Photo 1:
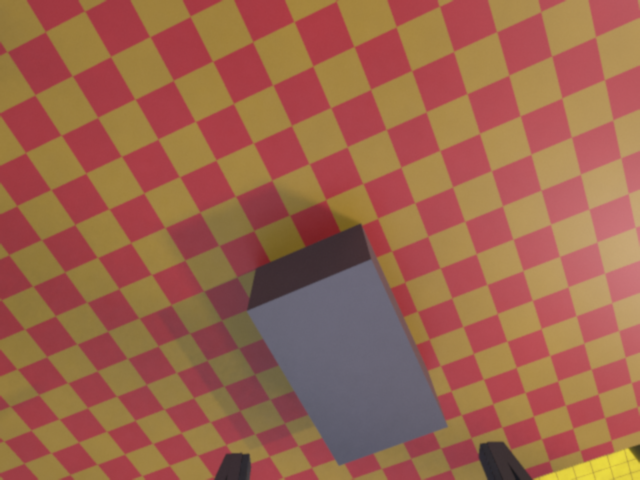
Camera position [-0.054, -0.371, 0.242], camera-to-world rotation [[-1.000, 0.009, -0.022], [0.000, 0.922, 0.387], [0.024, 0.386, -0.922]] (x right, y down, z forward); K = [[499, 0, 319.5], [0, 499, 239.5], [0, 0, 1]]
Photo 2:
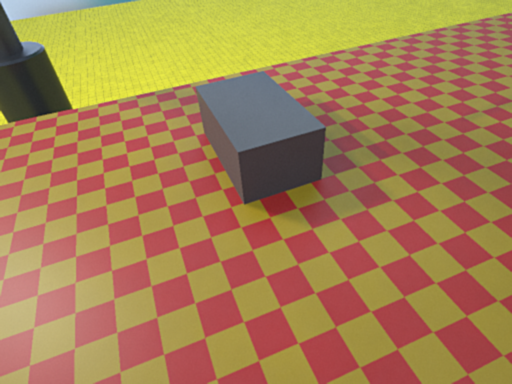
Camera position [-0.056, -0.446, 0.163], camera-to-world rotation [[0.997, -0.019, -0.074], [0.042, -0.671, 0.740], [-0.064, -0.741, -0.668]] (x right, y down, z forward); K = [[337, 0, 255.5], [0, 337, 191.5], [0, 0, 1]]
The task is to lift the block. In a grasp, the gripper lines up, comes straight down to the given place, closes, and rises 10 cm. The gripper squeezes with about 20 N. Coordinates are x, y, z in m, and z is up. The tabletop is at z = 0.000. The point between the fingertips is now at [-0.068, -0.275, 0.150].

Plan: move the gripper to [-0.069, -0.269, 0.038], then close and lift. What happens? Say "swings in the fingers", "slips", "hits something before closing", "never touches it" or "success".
slips
